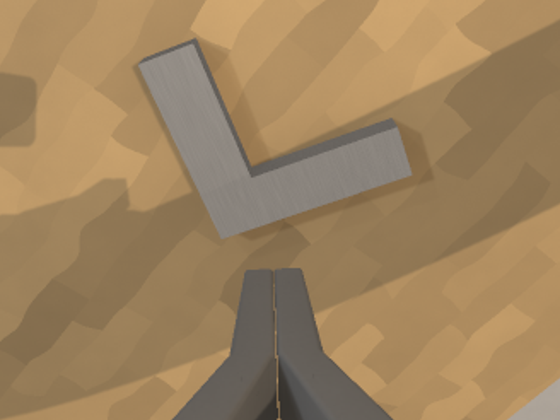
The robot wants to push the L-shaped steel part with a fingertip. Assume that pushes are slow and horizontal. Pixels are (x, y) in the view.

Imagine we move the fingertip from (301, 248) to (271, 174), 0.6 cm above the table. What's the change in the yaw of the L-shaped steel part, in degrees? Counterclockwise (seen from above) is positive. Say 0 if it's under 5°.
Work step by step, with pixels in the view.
In the view, it goes mostly up.
The center of mass is at (262, 155).
The push's line passes through the center of mass.
Pushing up, through the center of mass, slides it with almost no turn.
Answer: 0
